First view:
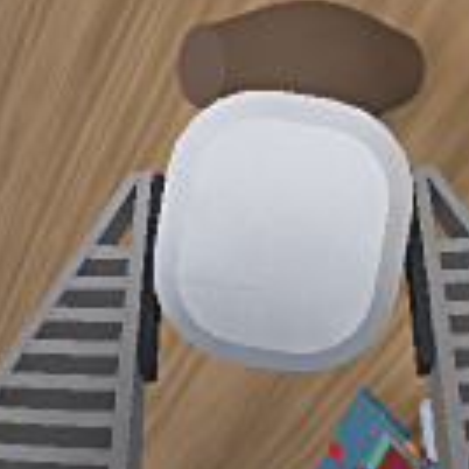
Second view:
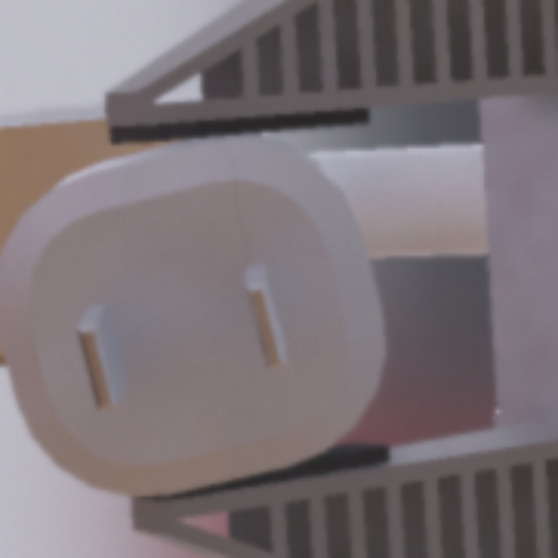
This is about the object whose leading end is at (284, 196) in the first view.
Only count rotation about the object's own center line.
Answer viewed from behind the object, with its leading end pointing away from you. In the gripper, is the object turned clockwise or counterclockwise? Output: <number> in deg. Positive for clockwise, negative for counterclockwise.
11
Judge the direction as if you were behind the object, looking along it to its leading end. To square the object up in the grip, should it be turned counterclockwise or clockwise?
counterclockwise
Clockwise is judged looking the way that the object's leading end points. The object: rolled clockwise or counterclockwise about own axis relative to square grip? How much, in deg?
clockwise, 11°
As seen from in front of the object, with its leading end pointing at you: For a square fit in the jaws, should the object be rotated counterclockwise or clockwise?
clockwise
